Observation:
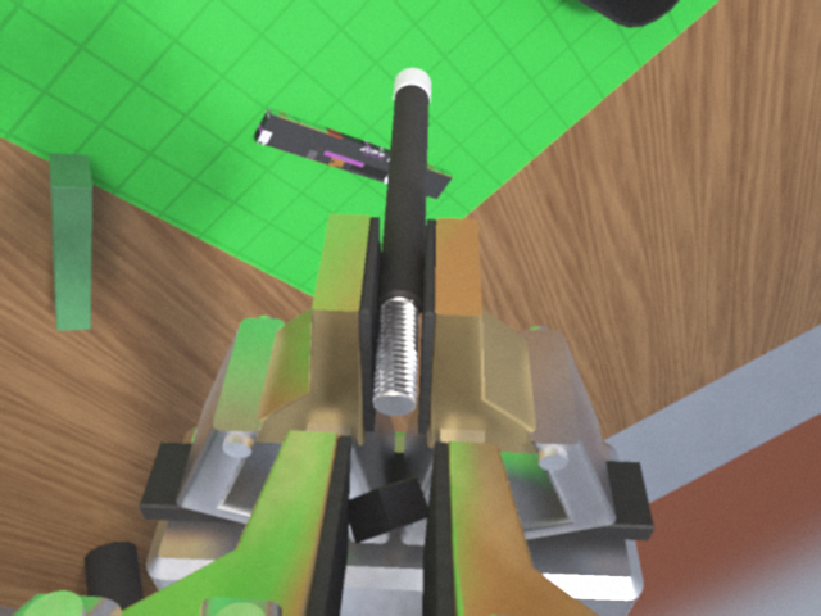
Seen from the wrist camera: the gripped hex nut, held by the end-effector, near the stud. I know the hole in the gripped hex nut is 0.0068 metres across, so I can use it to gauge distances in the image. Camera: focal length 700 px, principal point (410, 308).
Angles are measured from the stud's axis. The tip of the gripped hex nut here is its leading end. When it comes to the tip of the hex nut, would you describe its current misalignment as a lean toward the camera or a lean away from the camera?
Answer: Toward
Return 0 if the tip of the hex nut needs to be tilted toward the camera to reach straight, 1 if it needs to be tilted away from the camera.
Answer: 1
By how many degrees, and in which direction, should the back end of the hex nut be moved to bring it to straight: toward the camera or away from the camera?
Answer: 21°, toward the camera
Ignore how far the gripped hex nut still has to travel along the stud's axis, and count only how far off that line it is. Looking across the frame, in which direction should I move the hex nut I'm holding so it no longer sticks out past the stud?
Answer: To the right.
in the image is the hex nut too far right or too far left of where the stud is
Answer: too far left
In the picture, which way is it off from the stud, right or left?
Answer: left
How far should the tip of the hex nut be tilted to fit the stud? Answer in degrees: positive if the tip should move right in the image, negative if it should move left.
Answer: +22°
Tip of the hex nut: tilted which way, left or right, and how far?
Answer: 22° to the left
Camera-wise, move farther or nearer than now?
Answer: Nearer
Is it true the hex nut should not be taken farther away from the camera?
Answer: Yes
